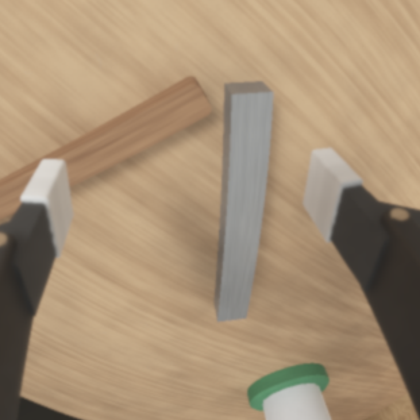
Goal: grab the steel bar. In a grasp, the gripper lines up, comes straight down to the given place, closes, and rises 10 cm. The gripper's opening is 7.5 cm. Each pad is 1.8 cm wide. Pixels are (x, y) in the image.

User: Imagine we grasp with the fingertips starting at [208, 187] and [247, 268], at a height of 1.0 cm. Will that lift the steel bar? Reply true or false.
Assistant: false
